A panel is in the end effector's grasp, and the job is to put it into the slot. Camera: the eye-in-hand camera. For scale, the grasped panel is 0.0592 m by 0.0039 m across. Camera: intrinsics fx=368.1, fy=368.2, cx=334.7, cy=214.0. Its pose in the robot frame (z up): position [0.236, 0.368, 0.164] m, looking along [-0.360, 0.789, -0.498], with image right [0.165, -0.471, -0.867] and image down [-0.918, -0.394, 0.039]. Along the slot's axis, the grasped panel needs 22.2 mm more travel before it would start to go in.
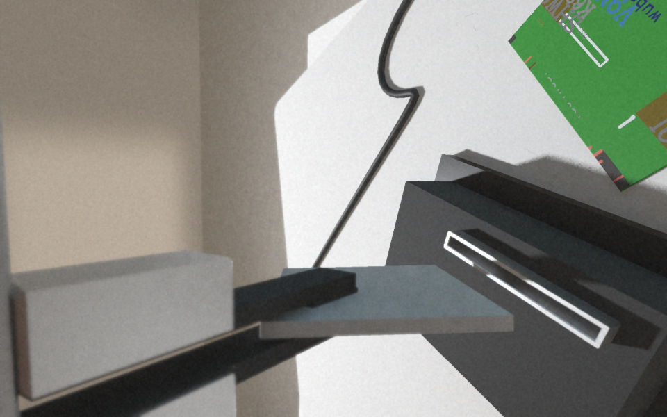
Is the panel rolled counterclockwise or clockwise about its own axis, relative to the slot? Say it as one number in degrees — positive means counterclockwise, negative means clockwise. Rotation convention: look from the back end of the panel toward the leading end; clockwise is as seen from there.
20
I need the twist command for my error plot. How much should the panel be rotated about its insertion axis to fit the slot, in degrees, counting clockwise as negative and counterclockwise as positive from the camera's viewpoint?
-20°
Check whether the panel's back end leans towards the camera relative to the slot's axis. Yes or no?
No
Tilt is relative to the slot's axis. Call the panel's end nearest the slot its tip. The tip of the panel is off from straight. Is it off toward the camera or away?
toward
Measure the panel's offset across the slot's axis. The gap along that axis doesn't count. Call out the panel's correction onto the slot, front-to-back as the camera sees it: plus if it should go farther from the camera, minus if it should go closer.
-0.6 mm
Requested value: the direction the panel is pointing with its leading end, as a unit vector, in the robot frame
[0.16, -0.43, -0.89]
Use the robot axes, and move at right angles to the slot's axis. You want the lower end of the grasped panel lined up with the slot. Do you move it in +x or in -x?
+x
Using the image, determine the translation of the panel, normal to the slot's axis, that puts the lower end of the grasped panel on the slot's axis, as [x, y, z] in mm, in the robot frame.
[0.8, -0.1, 0.0]
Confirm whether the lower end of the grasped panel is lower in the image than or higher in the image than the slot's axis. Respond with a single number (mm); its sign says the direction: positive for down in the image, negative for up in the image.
0.5
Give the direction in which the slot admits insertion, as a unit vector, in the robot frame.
[0.00, 0.00, -1.00]
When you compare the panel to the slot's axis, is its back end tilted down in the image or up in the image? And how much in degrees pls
Up, 10°
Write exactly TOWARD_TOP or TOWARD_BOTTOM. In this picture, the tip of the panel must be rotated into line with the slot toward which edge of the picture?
TOWARD_TOP
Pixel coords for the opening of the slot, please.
(509, 279)
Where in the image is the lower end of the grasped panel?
(464, 289)
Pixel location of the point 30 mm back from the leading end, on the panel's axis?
(371, 292)
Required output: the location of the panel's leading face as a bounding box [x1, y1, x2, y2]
[435, 264, 514, 331]
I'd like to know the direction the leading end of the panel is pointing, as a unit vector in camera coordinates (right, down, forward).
[1.00, -0.01, 0.05]
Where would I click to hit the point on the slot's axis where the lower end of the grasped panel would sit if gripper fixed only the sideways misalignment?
(465, 287)
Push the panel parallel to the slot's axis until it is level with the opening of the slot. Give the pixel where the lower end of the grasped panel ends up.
(508, 280)
